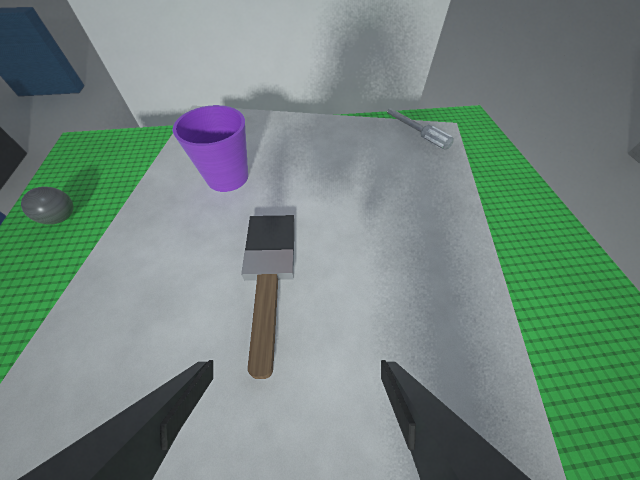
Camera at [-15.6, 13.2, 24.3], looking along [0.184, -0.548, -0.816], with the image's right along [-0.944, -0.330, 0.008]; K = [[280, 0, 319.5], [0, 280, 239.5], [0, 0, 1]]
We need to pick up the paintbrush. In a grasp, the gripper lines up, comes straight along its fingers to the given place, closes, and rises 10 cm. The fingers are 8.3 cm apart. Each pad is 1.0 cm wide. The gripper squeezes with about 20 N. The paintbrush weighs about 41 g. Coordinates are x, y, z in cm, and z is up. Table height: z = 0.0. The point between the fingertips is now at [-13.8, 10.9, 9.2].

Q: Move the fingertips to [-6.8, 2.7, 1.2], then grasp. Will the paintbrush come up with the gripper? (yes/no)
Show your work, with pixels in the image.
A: Open fingertips: [221, 269] and [310, 270]
Their height above the table: 1.2 cm
Way in: clear.
The fingers overlap it by 0.4 cm from their tips.
Width at the pads: 4.6 cm
Once gripped, the pads press on it head-on.
Weight: about 41 g
Center of mass: [268, 270]
The pads can hold that.
Answer: yes
